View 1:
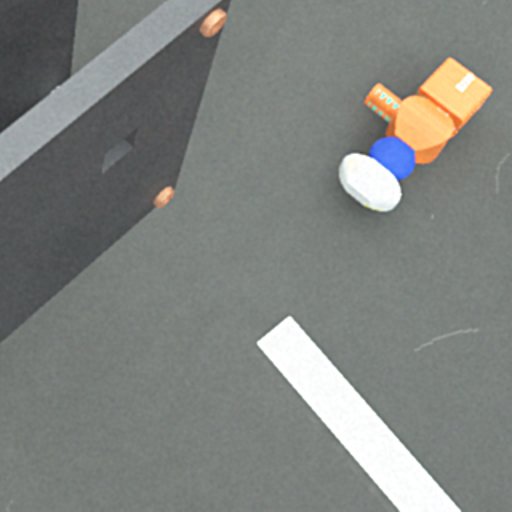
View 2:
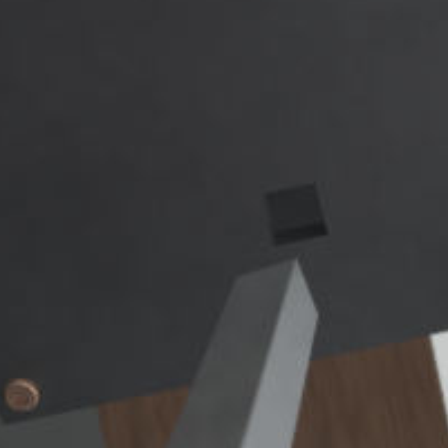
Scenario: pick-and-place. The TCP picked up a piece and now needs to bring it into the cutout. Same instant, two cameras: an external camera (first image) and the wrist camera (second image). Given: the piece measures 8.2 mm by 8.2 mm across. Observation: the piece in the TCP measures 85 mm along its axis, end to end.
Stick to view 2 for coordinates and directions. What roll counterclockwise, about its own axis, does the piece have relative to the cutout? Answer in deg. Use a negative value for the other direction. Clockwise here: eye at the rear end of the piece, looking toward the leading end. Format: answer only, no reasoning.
7
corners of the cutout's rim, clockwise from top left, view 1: (105, 154), (137, 127), (133, 147), (101, 174)
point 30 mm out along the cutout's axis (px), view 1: (224, 251)
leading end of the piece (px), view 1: (270, 334)
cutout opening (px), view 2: (294, 215)
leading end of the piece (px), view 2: (277, 296)
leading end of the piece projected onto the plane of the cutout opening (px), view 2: (287, 180)
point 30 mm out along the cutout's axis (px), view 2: (289, 285)
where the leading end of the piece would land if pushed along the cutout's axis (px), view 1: (98, 167)
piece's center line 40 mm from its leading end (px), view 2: (237, 430)
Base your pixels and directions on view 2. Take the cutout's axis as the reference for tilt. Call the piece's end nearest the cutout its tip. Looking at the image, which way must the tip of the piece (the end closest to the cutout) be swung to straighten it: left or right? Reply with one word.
left
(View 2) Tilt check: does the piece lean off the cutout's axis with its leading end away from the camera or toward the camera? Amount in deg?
away, 3°
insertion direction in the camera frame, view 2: [-0.05, -0.44, 0.89]
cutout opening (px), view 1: (119, 150)
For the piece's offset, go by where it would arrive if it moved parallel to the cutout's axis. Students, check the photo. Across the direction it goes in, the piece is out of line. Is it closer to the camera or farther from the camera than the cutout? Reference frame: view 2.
Closer
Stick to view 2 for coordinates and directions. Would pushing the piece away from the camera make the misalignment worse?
No
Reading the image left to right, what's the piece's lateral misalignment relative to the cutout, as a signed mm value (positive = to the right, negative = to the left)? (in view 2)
-1.6 mm
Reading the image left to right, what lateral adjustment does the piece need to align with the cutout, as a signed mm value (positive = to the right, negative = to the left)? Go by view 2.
+1.6 mm
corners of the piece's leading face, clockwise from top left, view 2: (236, 277), (296, 258), (318, 315), (259, 333)
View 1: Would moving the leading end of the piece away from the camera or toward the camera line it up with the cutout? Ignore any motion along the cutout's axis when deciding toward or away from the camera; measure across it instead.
away
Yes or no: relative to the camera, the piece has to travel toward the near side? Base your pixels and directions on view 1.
No
